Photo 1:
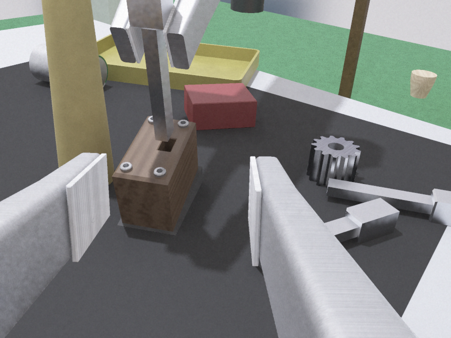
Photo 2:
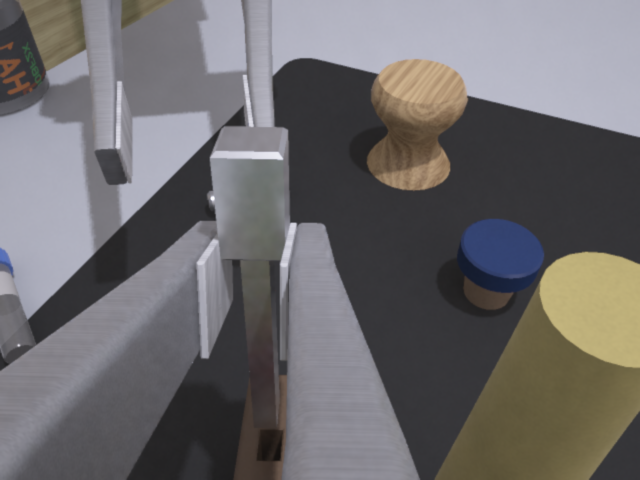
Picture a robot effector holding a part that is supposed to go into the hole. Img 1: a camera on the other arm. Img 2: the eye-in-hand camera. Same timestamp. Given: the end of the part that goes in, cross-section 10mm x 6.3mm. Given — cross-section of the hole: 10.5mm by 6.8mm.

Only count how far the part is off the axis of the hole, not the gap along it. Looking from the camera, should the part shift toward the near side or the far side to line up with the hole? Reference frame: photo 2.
Near side
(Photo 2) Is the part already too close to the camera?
No
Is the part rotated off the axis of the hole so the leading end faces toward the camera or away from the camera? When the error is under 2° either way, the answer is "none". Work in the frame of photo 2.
none
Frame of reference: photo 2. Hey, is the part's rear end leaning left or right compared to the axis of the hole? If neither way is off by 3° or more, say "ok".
ok
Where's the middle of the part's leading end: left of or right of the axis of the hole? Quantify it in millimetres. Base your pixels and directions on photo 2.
Left, 0.3 mm
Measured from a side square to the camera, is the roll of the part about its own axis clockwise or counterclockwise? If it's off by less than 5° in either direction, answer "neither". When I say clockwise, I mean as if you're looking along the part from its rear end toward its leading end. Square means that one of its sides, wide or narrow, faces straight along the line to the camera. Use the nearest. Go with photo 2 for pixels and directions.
Clockwise
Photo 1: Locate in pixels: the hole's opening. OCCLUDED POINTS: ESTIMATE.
(167, 144)
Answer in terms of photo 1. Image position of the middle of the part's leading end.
(164, 134)
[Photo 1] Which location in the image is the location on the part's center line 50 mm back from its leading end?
(154, 41)
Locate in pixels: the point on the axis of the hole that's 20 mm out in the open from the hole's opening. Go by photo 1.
(163, 112)
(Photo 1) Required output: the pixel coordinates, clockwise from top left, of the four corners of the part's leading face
(162, 128), (174, 129), (167, 141), (155, 140)
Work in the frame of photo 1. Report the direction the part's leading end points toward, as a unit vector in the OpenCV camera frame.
[0.00, 0.74, 0.67]
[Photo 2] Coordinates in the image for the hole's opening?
(269, 443)
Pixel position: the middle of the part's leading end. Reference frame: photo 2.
(267, 413)
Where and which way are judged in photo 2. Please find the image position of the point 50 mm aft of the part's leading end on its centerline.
(258, 272)
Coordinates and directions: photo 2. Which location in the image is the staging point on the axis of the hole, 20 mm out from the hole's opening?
(267, 396)
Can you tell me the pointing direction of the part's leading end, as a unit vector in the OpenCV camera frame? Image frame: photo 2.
[-0.01, 0.83, 0.56]
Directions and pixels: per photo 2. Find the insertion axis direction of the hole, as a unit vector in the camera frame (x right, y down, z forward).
[-0.01, 0.83, 0.56]
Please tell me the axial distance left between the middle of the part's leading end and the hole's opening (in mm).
8.9 mm
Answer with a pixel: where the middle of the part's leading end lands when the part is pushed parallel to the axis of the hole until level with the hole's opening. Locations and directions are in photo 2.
(268, 433)
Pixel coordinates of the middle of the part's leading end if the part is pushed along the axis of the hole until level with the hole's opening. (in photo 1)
(166, 148)
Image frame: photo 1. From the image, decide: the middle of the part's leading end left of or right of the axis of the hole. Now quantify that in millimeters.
Left, 0.5 mm
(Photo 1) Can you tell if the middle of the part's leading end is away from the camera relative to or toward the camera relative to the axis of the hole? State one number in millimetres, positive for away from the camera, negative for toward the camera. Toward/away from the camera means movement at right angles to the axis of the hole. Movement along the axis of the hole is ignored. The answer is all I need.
-3.6
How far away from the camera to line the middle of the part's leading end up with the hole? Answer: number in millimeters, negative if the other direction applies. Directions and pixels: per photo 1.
3.6
